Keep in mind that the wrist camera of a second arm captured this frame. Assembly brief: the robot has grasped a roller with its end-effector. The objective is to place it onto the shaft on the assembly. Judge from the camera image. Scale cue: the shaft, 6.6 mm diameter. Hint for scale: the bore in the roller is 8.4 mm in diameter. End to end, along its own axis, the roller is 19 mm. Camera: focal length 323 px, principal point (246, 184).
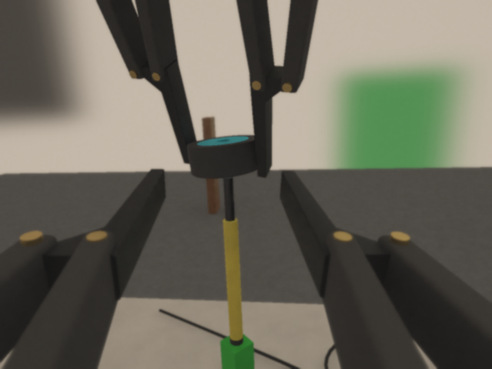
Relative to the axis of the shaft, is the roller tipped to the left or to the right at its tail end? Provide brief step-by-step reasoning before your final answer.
Lower end at (226, 169)
10 mm back along its center line: (224, 154)
If it were straight, that would be at (225, 154)
The difference has a component of 1.1 px to the left
At about 1.57 px/mm, that's 1.1 / 1.57 = 0.7 mm
Its tail end leans asin(0.7 / 10) = 4° that way, so its lower end points to the right
Answer: left
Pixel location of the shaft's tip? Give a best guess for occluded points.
(228, 177)
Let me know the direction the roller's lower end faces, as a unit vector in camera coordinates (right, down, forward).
[0.11, 0.96, 0.27]
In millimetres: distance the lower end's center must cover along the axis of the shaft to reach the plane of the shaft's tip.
5.9 mm
